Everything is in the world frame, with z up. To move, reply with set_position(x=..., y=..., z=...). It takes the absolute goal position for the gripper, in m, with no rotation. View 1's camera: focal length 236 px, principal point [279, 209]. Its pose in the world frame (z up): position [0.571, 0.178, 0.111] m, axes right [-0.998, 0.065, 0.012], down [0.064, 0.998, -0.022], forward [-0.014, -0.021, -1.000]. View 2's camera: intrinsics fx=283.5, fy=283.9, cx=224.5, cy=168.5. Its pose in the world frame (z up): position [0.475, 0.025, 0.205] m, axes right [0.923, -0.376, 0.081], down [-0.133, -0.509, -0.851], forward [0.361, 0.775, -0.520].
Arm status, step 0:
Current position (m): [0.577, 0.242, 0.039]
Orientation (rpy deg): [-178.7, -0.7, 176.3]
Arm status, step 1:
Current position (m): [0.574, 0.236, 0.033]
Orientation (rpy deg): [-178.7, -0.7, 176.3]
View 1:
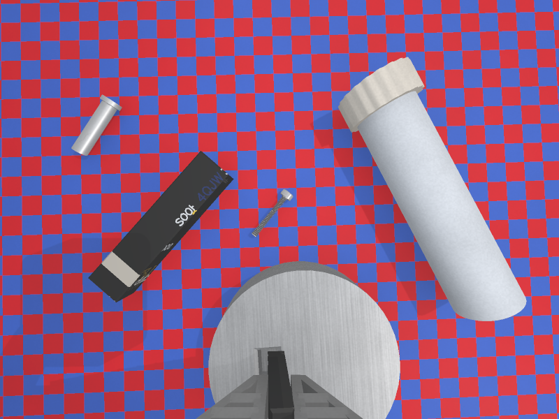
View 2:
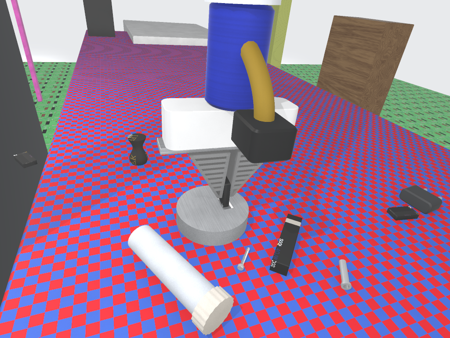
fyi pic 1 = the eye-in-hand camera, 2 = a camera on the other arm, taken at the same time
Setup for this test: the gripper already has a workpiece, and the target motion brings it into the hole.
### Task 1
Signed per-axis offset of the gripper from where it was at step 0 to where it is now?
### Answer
[-0.003, -0.006, -0.006]
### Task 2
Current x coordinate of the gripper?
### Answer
0.574
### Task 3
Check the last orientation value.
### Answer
[-178.7, -0.7, 176.3]
